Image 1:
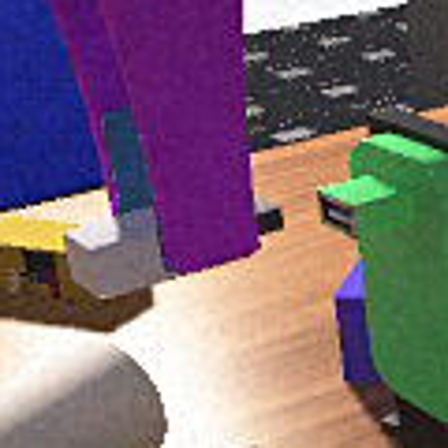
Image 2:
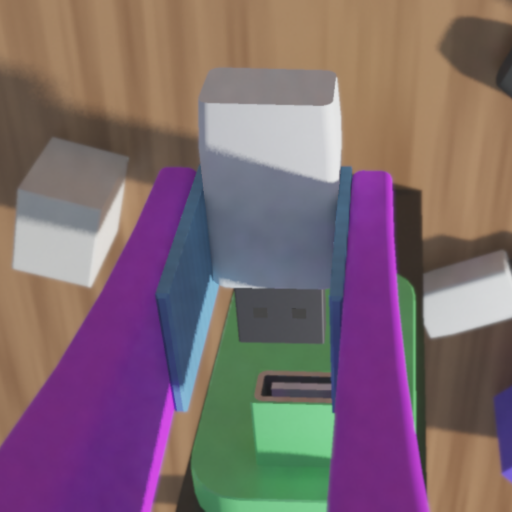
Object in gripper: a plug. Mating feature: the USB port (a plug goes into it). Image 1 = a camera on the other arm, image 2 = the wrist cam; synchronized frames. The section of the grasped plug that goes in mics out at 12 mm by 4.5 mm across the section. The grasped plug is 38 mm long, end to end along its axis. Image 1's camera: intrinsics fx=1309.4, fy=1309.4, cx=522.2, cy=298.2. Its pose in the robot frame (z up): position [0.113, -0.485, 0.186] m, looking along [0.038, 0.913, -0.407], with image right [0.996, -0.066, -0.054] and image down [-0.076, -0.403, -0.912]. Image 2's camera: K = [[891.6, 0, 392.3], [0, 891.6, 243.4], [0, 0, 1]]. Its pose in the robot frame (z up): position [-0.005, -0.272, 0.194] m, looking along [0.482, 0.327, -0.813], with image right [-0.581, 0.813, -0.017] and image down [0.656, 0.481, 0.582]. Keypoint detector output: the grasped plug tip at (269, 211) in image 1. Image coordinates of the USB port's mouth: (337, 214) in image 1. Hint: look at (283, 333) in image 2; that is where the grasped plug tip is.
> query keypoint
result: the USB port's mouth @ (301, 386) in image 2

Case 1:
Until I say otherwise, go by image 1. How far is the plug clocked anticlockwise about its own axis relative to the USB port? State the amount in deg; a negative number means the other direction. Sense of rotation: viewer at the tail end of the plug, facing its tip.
+1
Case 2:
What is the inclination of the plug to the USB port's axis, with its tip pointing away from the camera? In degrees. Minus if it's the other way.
0
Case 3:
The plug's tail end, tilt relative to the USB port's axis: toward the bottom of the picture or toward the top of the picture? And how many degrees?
0°
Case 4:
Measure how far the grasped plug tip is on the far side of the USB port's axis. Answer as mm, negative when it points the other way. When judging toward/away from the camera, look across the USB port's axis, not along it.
-3.4
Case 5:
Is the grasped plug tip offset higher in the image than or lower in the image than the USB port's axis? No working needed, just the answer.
higher
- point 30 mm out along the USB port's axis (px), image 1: (204, 253)
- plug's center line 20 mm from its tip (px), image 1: (175, 238)
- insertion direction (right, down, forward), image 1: [0.79, -0.29, 0.55]
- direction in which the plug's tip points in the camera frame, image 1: [0.79, -0.29, 0.54]
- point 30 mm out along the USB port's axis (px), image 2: (293, 230)
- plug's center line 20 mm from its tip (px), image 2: (276, 216)
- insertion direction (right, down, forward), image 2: [-0.02, 0.81, 0.58]
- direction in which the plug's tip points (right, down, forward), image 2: [-0.03, 0.82, 0.58]
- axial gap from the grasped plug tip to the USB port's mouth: 15.8 mm
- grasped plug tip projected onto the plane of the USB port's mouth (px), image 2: (288, 411)
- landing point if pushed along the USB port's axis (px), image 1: (337, 191)
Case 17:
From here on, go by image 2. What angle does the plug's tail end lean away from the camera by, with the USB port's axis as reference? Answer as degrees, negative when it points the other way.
0
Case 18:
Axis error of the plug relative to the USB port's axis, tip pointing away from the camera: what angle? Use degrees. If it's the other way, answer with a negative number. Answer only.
0
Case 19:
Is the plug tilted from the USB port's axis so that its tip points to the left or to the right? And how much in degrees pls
0°
